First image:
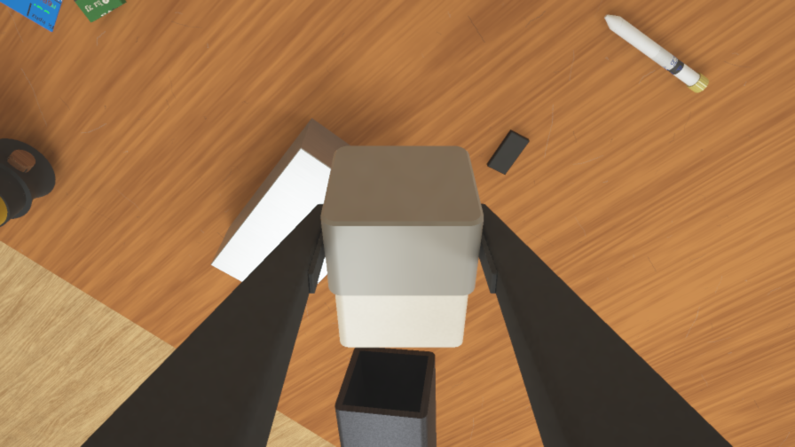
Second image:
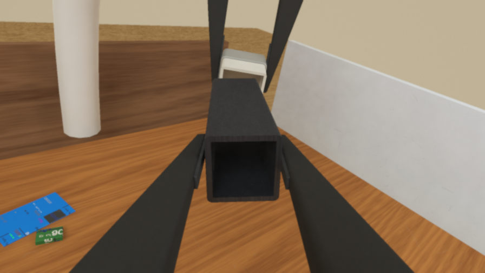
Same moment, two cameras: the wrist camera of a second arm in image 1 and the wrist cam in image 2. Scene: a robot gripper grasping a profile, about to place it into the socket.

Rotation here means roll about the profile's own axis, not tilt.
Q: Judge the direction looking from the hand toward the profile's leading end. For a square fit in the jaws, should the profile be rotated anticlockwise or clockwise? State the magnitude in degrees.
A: 0°
